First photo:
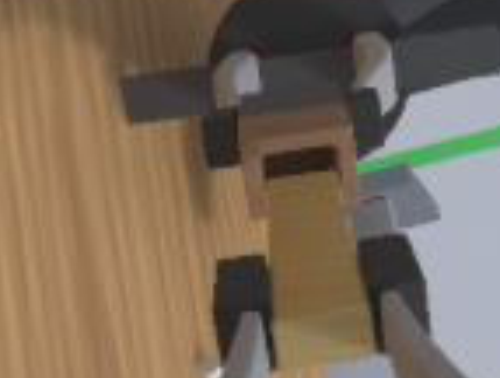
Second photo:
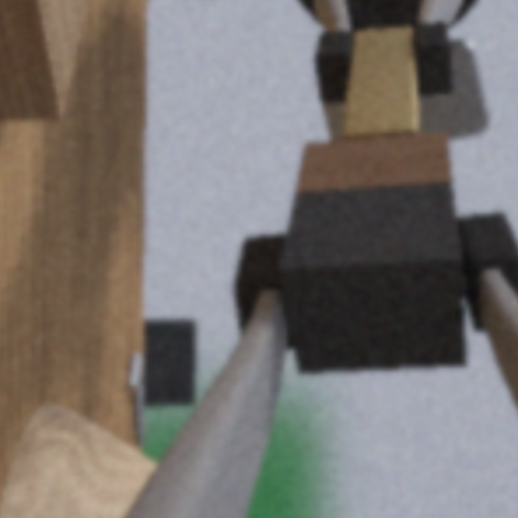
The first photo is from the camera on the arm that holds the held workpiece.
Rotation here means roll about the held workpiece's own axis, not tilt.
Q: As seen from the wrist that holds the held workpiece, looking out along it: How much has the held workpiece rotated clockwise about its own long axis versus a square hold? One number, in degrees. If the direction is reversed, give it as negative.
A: 0
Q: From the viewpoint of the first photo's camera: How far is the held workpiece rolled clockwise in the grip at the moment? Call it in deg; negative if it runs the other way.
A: 0
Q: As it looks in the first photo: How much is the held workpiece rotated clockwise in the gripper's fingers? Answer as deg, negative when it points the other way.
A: 0
